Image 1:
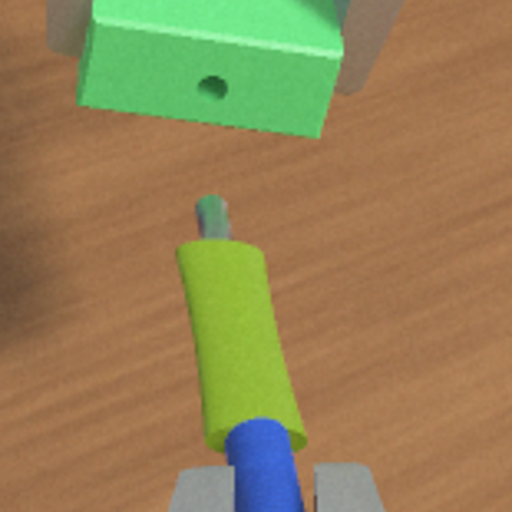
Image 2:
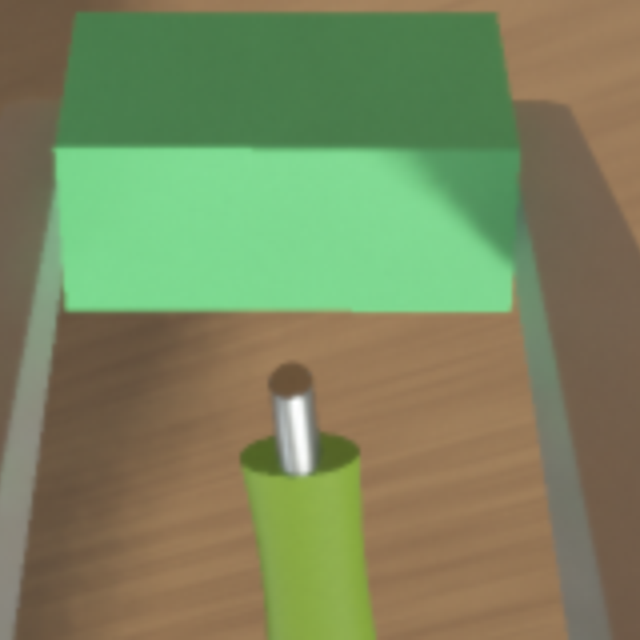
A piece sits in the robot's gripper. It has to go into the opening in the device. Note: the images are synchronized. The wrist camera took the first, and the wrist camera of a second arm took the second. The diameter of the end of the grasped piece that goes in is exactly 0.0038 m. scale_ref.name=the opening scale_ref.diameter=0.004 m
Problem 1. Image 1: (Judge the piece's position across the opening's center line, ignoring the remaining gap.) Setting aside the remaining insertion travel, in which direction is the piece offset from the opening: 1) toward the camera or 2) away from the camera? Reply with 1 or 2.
2

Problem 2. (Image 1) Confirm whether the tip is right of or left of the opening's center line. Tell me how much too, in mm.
left, 1.1 mm

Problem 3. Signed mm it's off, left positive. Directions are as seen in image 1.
1.1 mm

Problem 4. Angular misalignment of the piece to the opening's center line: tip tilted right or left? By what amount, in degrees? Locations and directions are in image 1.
left, 5 deg

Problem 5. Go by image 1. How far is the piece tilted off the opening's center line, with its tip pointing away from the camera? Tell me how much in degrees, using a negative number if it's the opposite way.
0
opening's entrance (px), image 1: (212, 88)
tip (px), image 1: (210, 207)
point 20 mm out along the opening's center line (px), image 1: (218, 188)
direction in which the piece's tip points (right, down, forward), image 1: [-0.15, -0.47, 0.87]
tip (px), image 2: (290, 380)
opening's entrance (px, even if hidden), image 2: (295, 230)
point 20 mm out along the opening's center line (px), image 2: (295, 414)
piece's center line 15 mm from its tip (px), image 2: (306, 509)
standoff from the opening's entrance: 19.8 mm
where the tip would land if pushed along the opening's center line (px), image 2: (289, 199)
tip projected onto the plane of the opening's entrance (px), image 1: (204, 107)
